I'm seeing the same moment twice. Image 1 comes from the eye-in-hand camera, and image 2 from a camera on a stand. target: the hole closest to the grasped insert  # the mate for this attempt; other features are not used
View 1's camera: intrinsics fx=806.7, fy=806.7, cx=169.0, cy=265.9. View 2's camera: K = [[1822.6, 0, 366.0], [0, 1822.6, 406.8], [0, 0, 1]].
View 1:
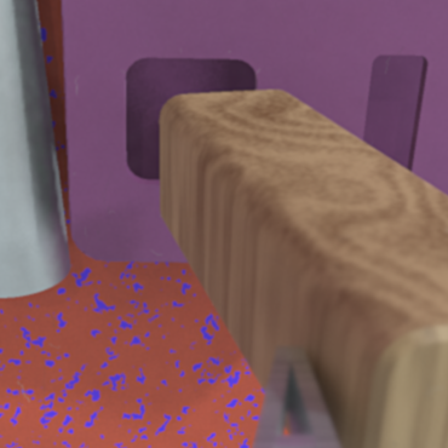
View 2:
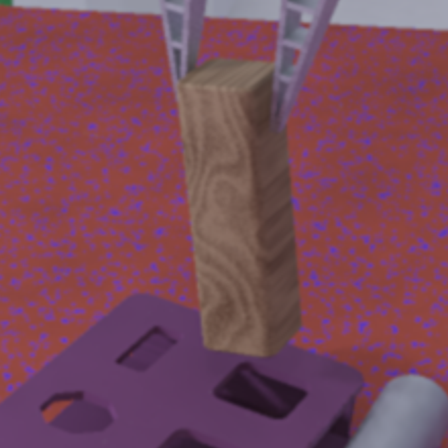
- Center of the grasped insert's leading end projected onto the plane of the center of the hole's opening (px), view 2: (247, 380)
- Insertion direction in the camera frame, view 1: [0.00, -0.43, 0.90]
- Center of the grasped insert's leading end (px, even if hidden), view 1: (225, 159)
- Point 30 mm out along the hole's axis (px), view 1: (193, 166)

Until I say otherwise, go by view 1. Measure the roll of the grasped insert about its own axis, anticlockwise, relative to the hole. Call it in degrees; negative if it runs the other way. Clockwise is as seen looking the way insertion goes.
1
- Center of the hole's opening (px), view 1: (189, 124)

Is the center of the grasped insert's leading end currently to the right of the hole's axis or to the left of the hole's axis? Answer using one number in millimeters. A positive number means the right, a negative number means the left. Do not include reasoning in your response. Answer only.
6.5

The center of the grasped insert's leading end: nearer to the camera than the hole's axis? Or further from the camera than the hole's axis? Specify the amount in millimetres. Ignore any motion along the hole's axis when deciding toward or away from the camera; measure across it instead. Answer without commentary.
3.6 mm further

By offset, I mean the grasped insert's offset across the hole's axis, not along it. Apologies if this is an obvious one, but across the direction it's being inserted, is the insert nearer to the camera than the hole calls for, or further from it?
further
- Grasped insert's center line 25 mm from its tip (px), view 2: (247, 272)
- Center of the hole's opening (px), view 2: (262, 389)
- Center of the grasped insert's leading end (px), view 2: (253, 337)
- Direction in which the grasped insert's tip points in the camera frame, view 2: [0.05, 0.88, 0.48]
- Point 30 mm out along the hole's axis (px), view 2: (273, 317)
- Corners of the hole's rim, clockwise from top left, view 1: (124, 57), (258, 59), (250, 186), (125, 184)
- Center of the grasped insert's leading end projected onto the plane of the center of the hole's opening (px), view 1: (220, 134)
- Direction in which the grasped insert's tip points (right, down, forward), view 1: [-0.22, -0.42, 0.88]

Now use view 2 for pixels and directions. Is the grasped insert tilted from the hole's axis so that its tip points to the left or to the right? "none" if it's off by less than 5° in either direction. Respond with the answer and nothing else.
Right
